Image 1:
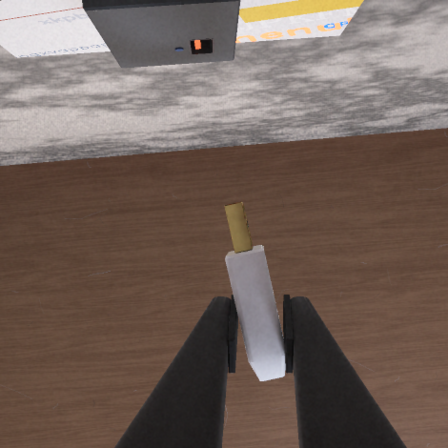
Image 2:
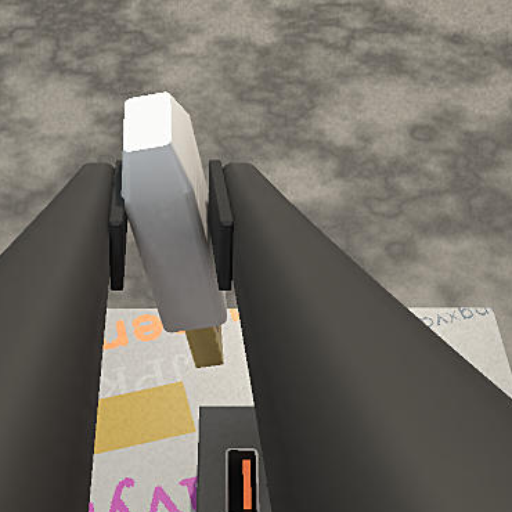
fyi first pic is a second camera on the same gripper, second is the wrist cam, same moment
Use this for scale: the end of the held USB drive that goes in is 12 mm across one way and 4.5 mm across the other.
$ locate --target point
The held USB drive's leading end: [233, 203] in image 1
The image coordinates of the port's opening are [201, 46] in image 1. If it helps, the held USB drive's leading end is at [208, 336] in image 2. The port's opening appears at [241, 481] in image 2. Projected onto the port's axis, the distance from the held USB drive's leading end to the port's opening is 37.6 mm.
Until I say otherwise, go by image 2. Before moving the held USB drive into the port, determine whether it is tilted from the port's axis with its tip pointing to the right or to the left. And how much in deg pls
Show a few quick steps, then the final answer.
Tip at [208, 336]
30 mm back along its center line: [169, 201]
If it were straight, that would be at [198, 199]
The difference has a component of 28.6 px to the left
At about 7.08 px/mm, that's 28.6 / 7.08 = 4.0 mm
Its back end leans asin(4.0 / 30) = 8° that way, so its tip points to the right
=> 8° right

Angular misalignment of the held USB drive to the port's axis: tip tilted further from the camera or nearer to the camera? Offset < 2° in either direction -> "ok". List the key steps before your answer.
Tip at [208, 336]
30 mm back along its center line: [169, 201]
If it were straight, that would be at [198, 199]
The difference has a component of 1.2 px further from the camera
At about 4.84 px/mm, that's 1.2 / 4.84 = 0.2 mm
Its back end leans asin(0.2 / 30) = 0° that way
=> ok

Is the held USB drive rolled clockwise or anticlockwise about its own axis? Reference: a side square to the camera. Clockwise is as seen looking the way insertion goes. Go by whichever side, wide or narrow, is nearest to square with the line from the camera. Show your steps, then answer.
Across its tip, its midline runs from [194, 338] to [221, 334]
Square to the camera, that would run from [194, 340] to [221, 333]
So it's rolled about 10° clockwise
=> Clockwise

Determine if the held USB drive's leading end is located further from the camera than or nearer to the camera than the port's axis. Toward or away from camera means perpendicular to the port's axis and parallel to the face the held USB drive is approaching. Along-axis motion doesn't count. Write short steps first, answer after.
Image 2: tip at [208, 336], port at [241, 481]
Image 1: tip at [233, 203], port at [201, 46]
Let g be the gap along the axis, d the offset away from image 2's camera, and s the offset to the right in image 2
s ≈ -4.4 mm
In image 2 it looks 21.6 mm out along the axis: 0.51 g + 0.86 d + 0.02 s = 21.6
In image 1 it looks 37.1 mm out along the axis: 0.97 g + 0.25 d + 0.01 s = 37.1
Solving: g = 37.5 mm, d = 3.0 mm
=> Further

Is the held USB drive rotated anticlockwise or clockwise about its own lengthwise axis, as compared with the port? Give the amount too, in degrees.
4° anticlockwise

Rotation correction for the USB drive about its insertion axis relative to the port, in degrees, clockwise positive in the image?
+4

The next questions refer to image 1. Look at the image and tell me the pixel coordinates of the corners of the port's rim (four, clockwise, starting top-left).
[189, 40], [212, 38], [212, 52], [191, 54]

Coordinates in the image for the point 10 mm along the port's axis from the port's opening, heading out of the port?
[205, 89]

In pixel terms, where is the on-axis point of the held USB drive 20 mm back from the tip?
[251, 280]

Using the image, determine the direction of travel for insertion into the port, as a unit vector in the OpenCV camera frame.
[-0.08, -0.99, -0.11]

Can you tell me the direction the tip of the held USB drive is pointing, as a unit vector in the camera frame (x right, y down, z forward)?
[-0.22, -0.97, -0.12]

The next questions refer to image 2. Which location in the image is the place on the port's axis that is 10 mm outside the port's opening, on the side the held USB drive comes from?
[240, 450]

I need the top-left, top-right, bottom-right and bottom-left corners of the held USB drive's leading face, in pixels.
[193, 310], [219, 306], [224, 365], [195, 369]

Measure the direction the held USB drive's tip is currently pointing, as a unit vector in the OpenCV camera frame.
[0.22, 0.78, 0.58]

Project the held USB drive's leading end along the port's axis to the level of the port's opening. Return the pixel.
[217, 467]

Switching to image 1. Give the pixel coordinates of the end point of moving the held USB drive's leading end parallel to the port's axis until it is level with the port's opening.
[220, 48]
